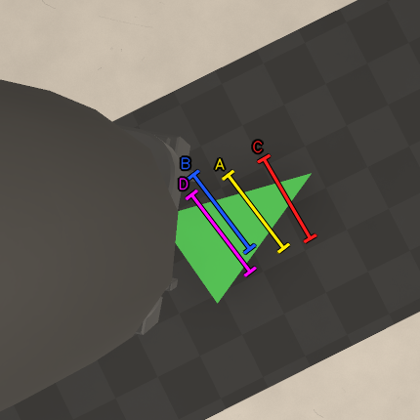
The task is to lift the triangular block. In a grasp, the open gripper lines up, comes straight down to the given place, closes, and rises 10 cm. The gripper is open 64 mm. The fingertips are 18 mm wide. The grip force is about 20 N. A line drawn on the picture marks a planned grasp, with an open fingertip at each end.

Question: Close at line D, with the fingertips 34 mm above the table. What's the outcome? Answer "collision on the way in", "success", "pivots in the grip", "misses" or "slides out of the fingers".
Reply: success
